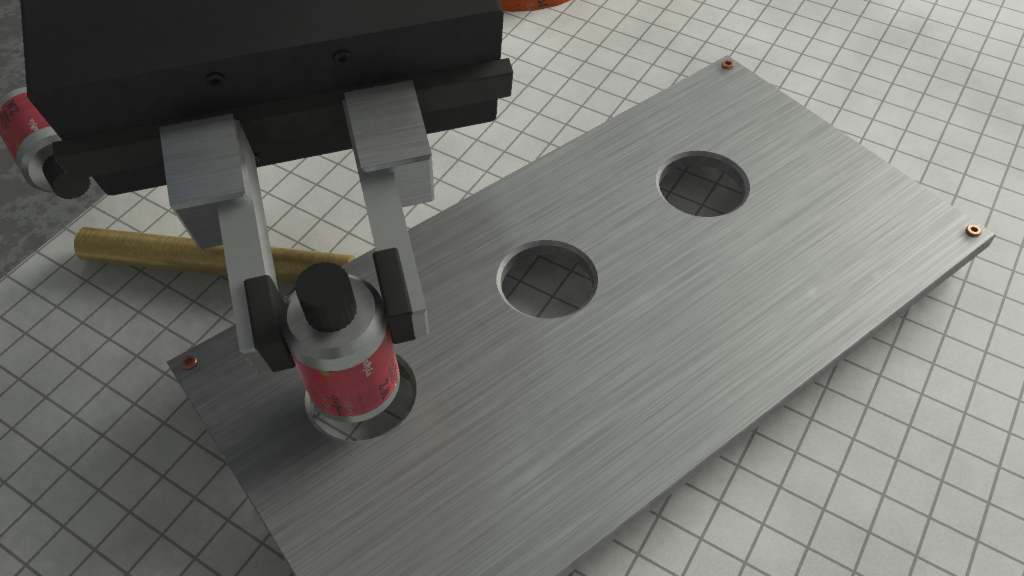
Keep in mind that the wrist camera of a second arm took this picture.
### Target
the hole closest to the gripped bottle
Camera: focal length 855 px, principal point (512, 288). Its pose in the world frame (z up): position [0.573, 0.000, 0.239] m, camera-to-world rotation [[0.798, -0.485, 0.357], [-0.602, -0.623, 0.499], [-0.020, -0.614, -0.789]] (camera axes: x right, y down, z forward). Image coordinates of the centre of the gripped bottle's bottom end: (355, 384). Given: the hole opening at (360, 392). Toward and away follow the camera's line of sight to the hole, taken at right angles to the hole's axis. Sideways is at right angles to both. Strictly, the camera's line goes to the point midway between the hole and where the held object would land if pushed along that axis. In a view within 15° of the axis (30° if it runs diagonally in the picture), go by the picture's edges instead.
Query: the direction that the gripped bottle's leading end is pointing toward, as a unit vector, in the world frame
[0.02, 0.04, -1.00]
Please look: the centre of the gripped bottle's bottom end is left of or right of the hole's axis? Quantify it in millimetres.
left, 0.8 mm
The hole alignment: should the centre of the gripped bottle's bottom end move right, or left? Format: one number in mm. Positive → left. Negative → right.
-0.8
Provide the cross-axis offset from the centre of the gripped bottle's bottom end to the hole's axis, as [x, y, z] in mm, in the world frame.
[1.0, 0.5, 0.0]
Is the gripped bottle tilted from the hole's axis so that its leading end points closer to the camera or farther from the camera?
farther
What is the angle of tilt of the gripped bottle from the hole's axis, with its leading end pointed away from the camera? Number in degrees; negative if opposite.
2.7
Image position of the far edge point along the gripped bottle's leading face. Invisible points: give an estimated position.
(346, 354)
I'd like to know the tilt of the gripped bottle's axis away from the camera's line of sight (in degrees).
30.6°
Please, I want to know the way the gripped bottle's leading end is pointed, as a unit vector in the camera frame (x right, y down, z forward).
[0.01, 0.58, 0.82]
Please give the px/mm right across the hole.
3.4
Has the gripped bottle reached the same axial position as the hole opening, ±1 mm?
no
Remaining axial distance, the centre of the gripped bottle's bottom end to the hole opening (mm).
6.1 mm
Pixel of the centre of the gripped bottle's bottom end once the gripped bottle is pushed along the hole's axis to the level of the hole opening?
(358, 395)
